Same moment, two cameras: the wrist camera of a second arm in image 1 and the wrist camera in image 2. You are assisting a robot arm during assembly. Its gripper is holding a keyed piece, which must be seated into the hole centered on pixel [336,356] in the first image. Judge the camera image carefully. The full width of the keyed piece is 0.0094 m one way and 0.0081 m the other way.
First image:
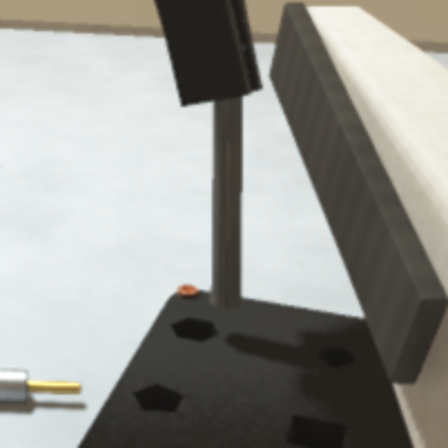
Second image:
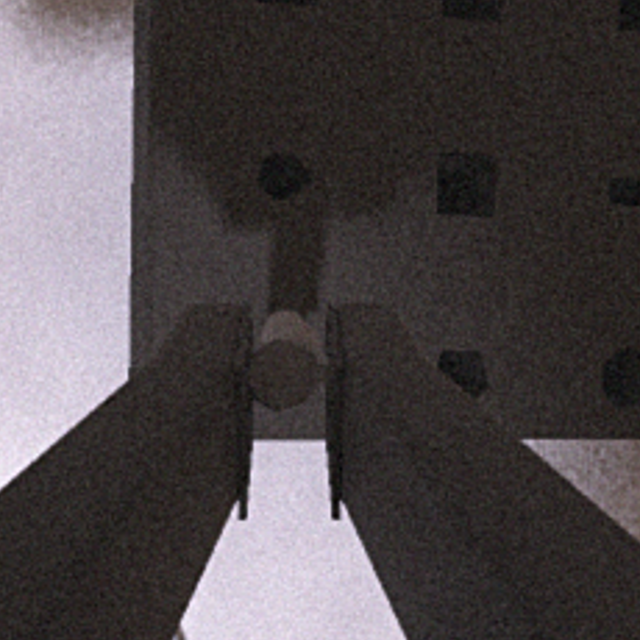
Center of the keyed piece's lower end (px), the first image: (226, 303)
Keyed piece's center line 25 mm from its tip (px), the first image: (226, 213)
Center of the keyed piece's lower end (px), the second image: (285, 332)
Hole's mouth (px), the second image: (282, 175)
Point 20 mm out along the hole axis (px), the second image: (305, 163)
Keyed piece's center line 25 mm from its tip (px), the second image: (285, 343)
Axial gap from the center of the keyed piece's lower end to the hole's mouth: 9.2 mm
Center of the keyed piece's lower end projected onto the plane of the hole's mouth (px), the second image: (276, 330)
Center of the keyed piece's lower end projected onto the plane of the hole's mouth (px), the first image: (226, 334)
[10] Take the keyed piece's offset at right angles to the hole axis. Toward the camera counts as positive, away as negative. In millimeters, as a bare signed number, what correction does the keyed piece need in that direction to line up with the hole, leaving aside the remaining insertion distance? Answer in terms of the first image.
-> 5.4
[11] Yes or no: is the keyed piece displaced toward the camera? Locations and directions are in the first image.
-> No
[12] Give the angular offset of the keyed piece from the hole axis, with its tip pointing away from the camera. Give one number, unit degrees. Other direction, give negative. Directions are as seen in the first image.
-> -12
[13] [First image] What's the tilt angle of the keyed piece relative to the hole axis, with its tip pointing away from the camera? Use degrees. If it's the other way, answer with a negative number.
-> -12
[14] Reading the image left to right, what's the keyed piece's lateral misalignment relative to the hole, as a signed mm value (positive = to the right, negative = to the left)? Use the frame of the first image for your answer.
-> -28.7 mm
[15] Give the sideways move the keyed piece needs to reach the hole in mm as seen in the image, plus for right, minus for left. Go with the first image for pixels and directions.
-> +28.7 mm
